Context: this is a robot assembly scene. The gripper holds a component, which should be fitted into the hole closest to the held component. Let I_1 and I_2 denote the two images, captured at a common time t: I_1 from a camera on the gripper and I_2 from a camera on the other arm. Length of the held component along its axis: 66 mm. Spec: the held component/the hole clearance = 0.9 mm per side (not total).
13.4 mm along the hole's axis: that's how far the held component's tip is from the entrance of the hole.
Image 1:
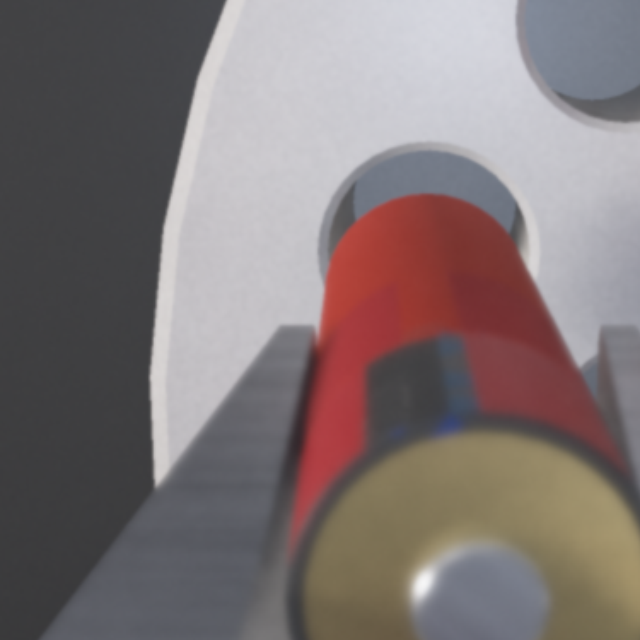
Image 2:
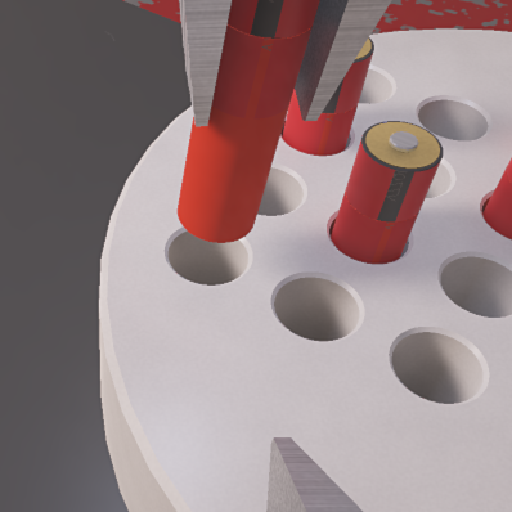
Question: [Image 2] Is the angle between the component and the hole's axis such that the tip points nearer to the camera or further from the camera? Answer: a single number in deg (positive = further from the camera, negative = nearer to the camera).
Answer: 1

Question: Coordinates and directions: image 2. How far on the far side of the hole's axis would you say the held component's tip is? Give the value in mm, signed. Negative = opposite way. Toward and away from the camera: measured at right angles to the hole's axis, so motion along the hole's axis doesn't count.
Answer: -1
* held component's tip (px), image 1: [426, 292]
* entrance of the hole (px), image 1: [428, 252]
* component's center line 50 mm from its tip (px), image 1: [460, 488]
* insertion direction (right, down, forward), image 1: [0.00, -0.14, 0.99]
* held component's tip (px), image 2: [215, 215]
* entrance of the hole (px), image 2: [208, 252]
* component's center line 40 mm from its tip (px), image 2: [252, 59]
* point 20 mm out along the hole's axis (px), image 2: [217, 189]
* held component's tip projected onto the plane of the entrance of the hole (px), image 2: [209, 257]
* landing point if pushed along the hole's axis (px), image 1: [429, 267]

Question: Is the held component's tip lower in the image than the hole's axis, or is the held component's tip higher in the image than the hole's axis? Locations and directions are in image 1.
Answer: lower

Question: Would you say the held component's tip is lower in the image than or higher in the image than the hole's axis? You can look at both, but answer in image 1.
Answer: lower
